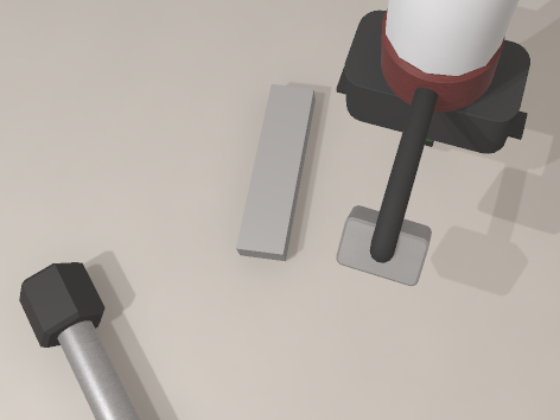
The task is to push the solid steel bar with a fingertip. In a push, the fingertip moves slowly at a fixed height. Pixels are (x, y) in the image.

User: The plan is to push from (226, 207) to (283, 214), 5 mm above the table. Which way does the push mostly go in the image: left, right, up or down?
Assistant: right

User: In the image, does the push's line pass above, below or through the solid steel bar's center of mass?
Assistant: Below it

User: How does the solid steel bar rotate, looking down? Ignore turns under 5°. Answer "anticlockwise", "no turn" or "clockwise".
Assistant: anticlockwise
